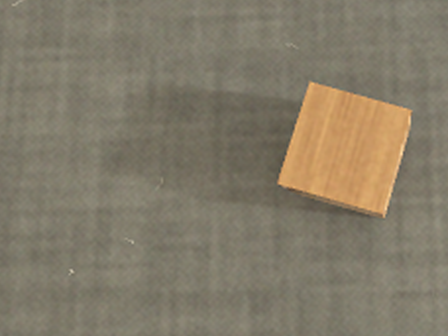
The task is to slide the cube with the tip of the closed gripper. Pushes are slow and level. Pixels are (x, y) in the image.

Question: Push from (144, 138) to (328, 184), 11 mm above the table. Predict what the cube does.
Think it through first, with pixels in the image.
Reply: In the image, it goes mostly right.
The center of mass is at (348, 153).
The push's line passes below the center of mass.
Pushing right, below the center of mass, turns it counterclockwise.
Answer: It slides, and turns counterclockwise by about 20° (seen from above).
